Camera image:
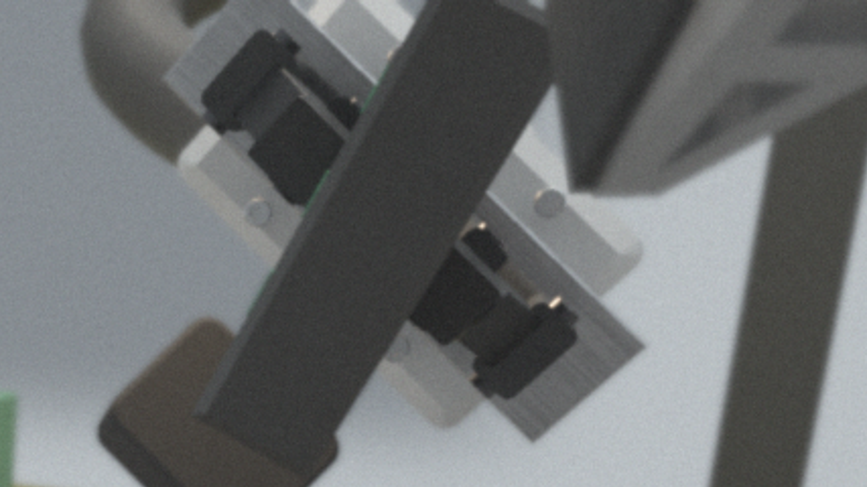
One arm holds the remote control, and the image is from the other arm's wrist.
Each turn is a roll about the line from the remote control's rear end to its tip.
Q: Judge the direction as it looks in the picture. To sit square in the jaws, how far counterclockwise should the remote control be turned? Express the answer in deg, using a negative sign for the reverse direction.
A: -15
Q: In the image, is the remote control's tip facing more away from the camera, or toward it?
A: toward
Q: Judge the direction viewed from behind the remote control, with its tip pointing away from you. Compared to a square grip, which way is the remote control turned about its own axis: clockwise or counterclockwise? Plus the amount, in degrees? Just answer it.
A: 15 deg clockwise
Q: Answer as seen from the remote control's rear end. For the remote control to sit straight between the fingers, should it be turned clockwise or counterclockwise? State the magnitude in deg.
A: 15 deg counterclockwise
